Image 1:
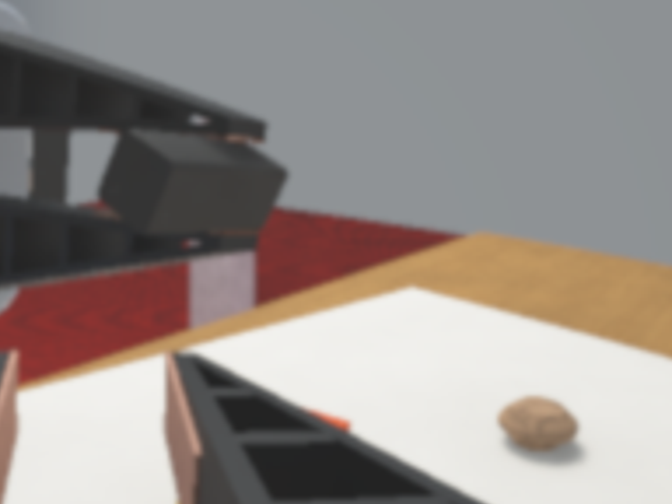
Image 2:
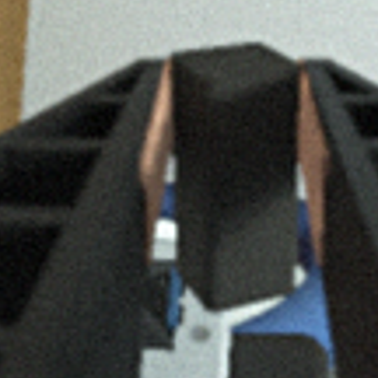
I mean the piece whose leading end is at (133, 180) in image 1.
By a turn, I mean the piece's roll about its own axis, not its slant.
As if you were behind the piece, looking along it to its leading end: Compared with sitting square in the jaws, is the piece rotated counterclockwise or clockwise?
Counterclockwise
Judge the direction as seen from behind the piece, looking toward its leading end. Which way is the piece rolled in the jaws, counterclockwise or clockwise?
Counterclockwise
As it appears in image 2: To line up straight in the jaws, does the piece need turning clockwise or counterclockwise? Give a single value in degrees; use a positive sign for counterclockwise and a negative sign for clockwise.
-24.4
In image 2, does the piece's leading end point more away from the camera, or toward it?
Away
